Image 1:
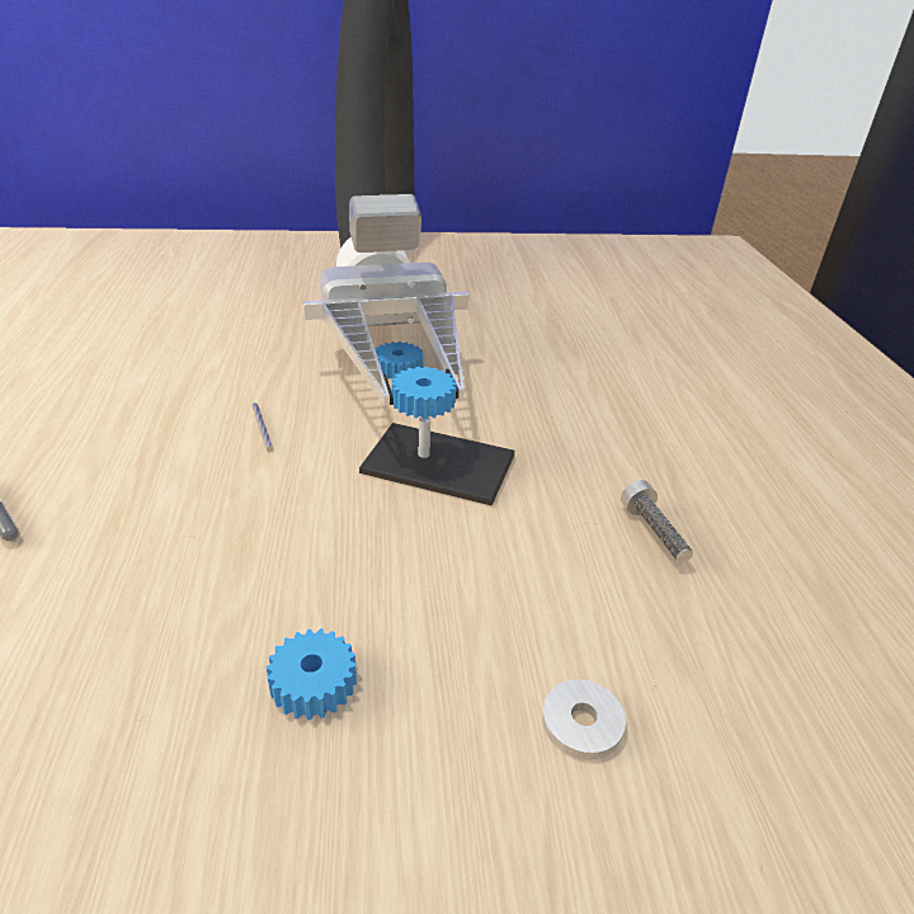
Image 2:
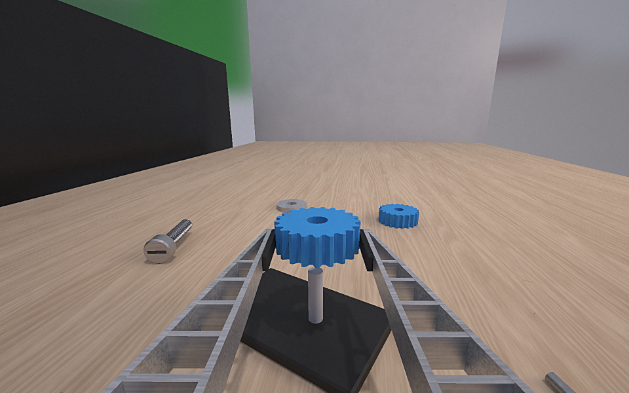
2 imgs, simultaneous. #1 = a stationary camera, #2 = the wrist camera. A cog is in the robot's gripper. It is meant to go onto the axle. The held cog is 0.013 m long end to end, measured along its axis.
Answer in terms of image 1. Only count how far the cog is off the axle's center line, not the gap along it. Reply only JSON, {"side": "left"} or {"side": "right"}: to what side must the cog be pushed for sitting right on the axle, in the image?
{"side": "right"}

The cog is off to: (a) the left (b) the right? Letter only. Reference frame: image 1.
a

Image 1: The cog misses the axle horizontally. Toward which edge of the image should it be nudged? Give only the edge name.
right
